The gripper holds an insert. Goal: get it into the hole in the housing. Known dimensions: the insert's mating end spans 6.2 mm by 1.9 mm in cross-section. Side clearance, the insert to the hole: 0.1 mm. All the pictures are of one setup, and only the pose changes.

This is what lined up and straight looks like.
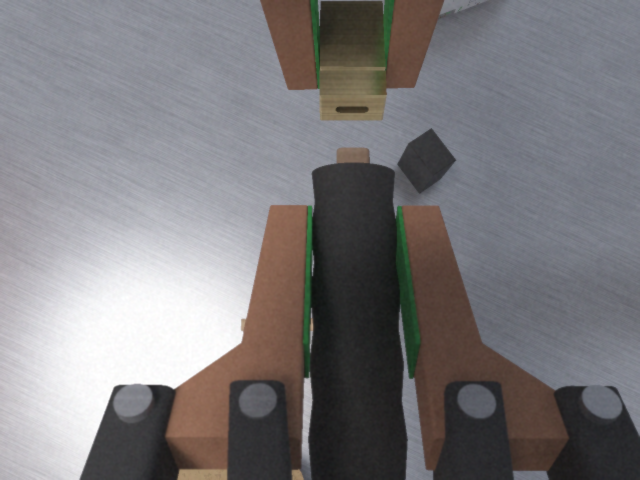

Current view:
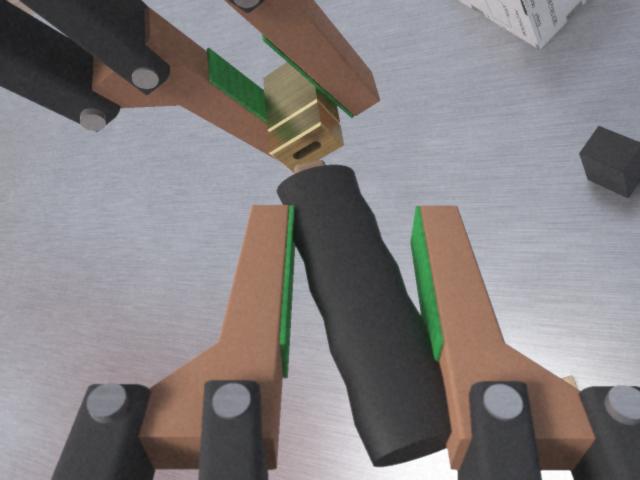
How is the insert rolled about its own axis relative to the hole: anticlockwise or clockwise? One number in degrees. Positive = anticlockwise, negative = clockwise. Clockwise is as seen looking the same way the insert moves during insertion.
-34.4

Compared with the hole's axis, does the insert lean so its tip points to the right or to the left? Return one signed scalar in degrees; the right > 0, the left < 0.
-10.2

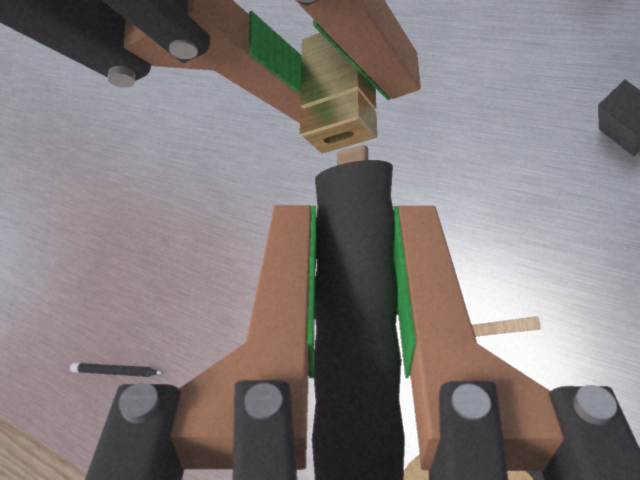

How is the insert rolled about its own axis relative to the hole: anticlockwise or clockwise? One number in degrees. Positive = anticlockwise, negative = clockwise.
-2.3

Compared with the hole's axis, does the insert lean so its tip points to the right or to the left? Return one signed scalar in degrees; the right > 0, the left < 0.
0.0

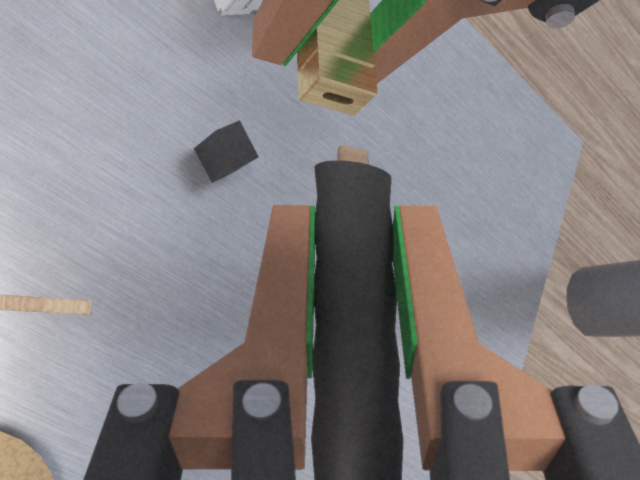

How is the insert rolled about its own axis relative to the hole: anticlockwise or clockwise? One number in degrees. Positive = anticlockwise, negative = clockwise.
+5.9

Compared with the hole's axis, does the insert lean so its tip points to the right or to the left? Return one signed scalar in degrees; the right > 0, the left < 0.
+2.7

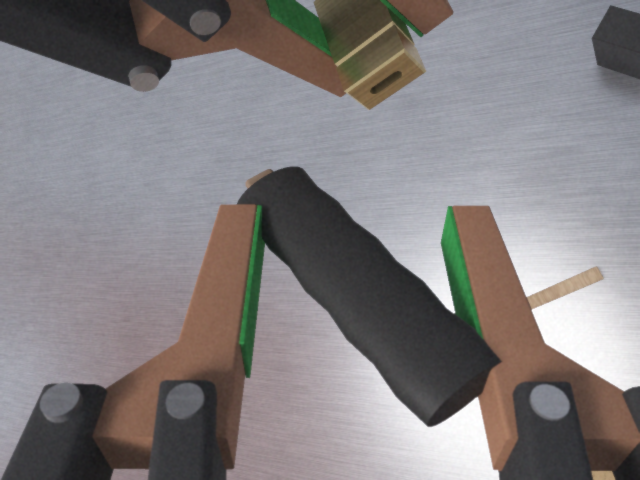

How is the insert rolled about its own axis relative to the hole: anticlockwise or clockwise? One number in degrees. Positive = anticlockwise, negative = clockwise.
-36.5

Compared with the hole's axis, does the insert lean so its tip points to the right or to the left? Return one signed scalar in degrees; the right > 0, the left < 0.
-23.2
